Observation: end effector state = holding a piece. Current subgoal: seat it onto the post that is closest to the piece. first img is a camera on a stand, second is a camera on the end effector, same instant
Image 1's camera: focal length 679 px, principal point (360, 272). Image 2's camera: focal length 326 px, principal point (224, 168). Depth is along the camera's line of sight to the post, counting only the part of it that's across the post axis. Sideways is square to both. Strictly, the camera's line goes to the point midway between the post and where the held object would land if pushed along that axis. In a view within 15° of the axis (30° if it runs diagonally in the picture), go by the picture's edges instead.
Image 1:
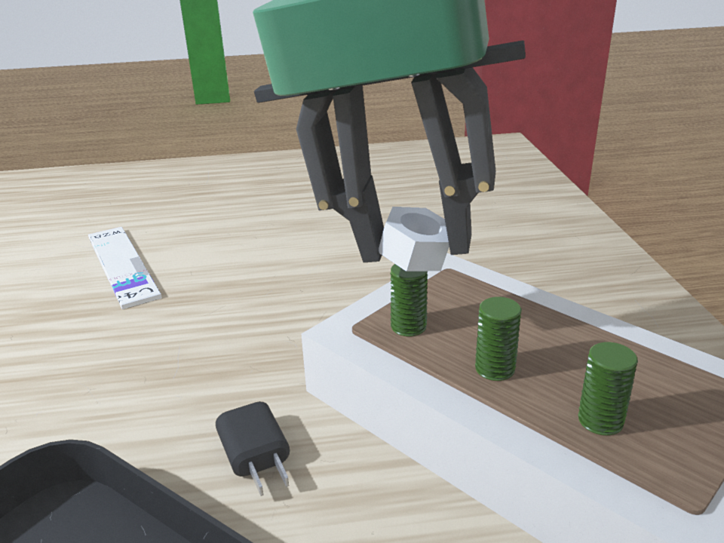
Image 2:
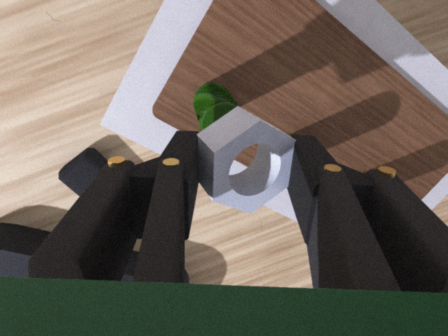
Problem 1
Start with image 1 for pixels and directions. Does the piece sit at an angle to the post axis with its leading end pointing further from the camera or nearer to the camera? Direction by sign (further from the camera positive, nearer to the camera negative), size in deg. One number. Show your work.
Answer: Leading end at (412, 252)
10 mm back along its center line: (417, 236)
If it were straight, that would be at (412, 235)
The difference has a component of 0.4 px nearer to the camera
At about 0.93 px/mm, that's 0.4 / 0.93 = 0.4 mm
Its tail end leans asin(0.4 / 10) = 2° that way, so its leading end points further from the camera
Answer: 2

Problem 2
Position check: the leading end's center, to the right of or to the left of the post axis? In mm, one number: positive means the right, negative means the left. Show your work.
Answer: Leading end at (412, 252), post at (409, 268)
Gap along the axis ≈ 12.8 mm
Pushed straight on, it lands at (411, 275)
Its miss has a component of 2.8 px to the right
Scale that way ≈ 1.96 px/mm
Offset = 2.8 / 1.96 = 1.4 mm
Answer: 1.4

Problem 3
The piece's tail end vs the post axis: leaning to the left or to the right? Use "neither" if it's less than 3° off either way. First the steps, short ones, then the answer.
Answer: Leading end at (412, 252)
10 mm back along its center line: (417, 236)
If it were straight, that would be at (412, 235)
The difference has a component of 5.0 px to the right
At about 2.04 px/mm, that's 5.0 / 2.04 = 2.5 mm
Its tail end leans asin(2.5 / 10) = 14° that way, so its leading end points to the left
Answer: Right

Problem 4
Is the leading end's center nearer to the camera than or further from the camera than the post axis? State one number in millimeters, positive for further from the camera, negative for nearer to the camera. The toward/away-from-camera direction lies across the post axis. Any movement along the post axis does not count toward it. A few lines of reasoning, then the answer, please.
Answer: Image 1: leading end at (412, 252), post at (409, 268)
Image 2: leading end at (234, 151), post at (223, 125)
Let g be the gap along the axis, d the offset away from image 1's camera, and s the offset to the right in image 1
s ≈ 1.4 mm
In image 1 it looks 7.8 mm out along the axis: 0.87 g + 0.5 d = 7.8
In image 2 it looks 11.0 mm out along the axis: 0.38 g - 0.88 d + 0.29 s = 11.0
Solving: g = 12.7 mm, d = -6.5 mm
Answer: -6.5
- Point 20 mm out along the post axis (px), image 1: (409, 233)
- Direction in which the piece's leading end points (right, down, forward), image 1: [-0.21, 0.82, 0.54]
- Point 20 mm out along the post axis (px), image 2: (233, 144)
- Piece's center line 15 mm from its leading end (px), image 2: (252, 168)
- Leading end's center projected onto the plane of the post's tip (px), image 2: (228, 139)

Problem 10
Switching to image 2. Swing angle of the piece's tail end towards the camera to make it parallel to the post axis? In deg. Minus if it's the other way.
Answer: 7

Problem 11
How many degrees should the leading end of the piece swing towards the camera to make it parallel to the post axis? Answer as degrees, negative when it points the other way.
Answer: -7
